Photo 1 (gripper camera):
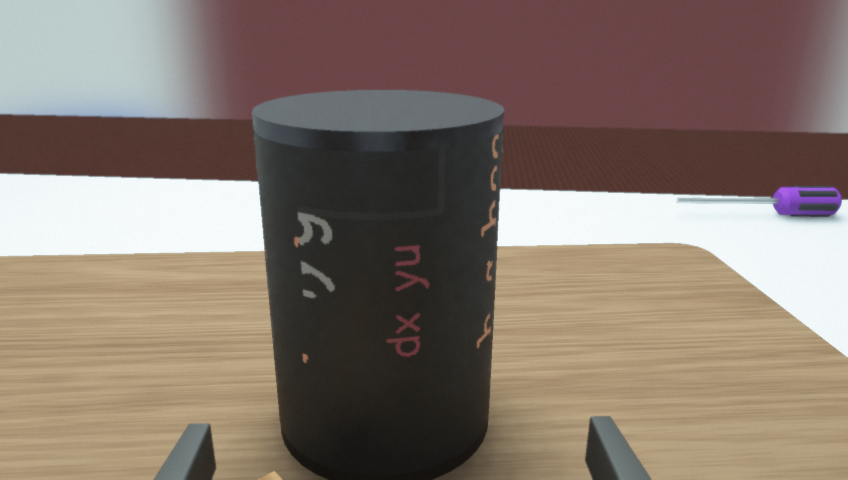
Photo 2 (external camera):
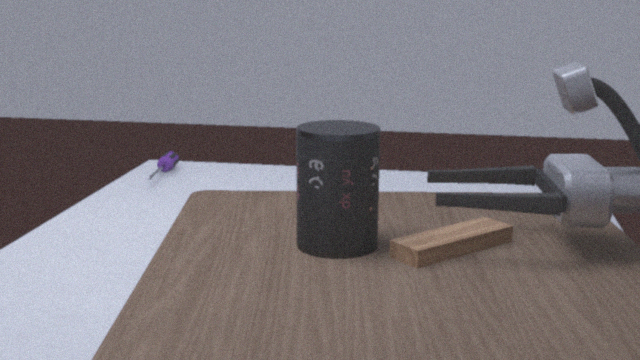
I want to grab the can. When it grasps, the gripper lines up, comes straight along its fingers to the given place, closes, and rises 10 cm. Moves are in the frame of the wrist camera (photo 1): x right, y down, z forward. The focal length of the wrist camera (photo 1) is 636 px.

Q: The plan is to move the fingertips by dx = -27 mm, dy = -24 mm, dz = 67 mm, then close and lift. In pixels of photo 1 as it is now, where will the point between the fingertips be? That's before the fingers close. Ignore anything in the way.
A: (322, 295)

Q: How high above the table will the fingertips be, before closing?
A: 54 mm

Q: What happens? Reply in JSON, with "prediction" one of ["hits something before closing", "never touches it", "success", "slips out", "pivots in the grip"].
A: {"prediction": "hits something before closing"}

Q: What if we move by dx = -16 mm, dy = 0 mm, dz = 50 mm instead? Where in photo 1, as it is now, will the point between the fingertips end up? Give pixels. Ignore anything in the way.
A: (352, 385)

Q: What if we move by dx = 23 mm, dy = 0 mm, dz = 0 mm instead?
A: (512, 443)

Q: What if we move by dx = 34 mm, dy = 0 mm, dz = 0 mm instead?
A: (565, 443)

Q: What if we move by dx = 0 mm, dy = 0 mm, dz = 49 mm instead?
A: (408, 387)

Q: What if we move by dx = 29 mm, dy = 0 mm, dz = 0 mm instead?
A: (541, 443)
